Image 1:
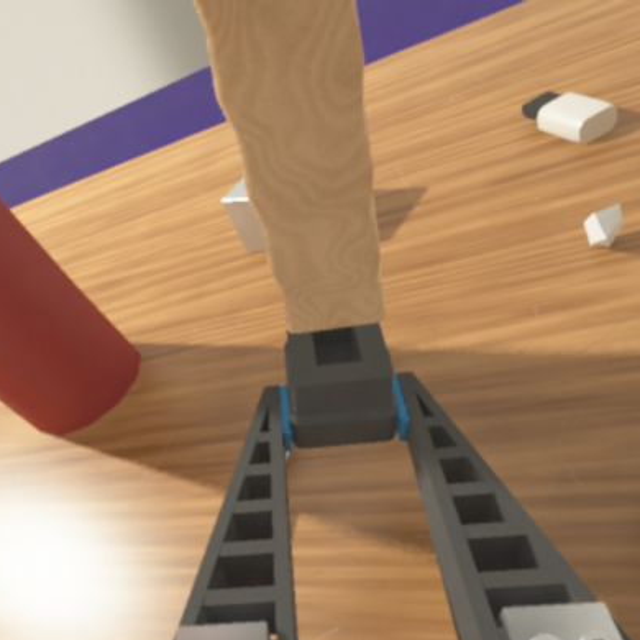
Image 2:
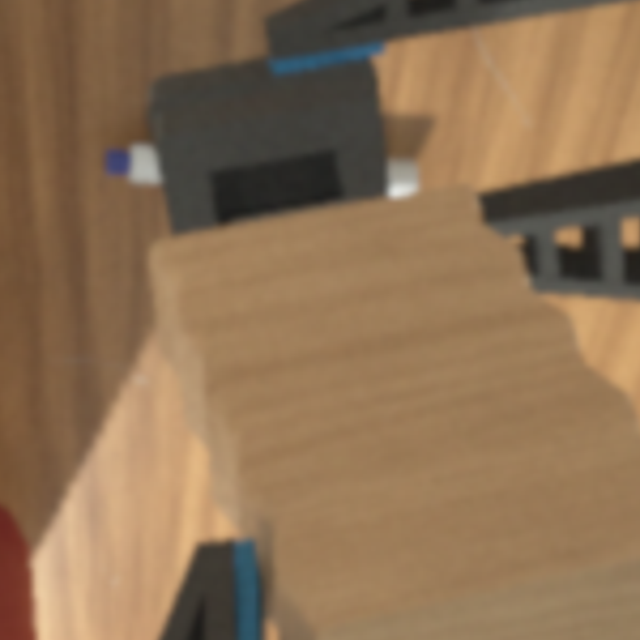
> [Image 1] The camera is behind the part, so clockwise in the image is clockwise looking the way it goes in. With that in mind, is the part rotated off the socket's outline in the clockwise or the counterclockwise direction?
It's rotated off in the clockwise direction.
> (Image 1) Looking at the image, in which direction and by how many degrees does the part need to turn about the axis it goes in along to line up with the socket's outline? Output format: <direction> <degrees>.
counterclockwise 5
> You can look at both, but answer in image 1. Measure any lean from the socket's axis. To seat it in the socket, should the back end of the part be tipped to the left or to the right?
right
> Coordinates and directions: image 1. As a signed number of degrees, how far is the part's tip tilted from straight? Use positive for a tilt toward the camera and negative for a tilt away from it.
-11°
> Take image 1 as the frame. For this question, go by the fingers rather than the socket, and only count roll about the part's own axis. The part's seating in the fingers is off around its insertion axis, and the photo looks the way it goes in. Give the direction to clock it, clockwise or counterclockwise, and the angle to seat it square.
counterclockwise, 6°
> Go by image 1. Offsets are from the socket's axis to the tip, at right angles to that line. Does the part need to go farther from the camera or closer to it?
Farther from the camera, by 1.6 mm.
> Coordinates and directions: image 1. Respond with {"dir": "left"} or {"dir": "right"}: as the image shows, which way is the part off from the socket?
{"dir": "right"}
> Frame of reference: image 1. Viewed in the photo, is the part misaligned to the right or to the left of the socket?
Right
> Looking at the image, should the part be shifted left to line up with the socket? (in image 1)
Yes
